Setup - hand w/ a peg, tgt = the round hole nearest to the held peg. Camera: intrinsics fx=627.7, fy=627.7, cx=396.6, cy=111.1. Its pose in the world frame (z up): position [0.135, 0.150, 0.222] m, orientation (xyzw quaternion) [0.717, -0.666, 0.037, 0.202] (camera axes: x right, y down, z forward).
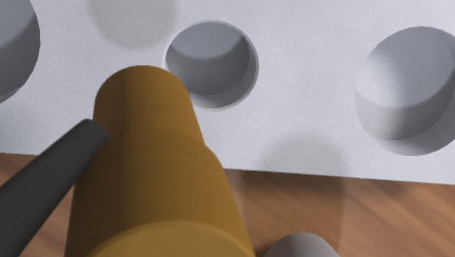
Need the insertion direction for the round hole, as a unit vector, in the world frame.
[0.00, 0.00, -1.00]
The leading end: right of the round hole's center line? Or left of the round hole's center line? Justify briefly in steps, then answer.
Leading end at (143, 108), round hole at (211, 66)
Gap along the axis ≈ 31.0 mm
Pushed straight in, it lands at (148, 83)
Its miss has a component of 63.9 px left
Scale that way ≈ 3.65 px/mm
Offset = 63.9 / 3.65 = 17.5 mm
So: Left
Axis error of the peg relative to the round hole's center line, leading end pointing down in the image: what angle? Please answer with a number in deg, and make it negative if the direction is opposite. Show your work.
Leading end at (143, 108)
50 mm back along its center line: (154, 200)
If it were straight, that would be at (130, 179)
The difference has a component of 24.4 px down in the image
At about 5.55 px/mm, that's 24.4 / 5.55 = 4.4 mm
Its tail end leans asin(4.4 / 50) = 5° that way, so its leading end points up in the image
So: -5
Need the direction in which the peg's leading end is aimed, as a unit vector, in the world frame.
[0.08, 0.08, -0.99]
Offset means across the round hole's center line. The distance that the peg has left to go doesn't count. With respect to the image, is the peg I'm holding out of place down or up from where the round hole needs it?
down
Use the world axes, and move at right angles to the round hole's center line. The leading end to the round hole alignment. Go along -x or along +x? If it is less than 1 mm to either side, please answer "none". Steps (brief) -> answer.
Move right ≈ 17.5 mm, along [0.12, -0.99, 0.00]
Move down in the image ≈ -3.7 mm, along [-0.99, -0.12, 0.00]
x: 17.5 × 0.12 + -3.7 × -0.99 = 5.8 mm
So: +x
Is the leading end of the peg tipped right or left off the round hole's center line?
Left
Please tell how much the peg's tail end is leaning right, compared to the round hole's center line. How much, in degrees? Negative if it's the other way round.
4
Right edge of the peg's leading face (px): (190, 104)
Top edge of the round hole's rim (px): (208, 22)
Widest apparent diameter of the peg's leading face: 97 px
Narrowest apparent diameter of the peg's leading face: 85 px
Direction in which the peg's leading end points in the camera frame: [-0.38, -0.32, 0.87]
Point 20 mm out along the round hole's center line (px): (215, 79)
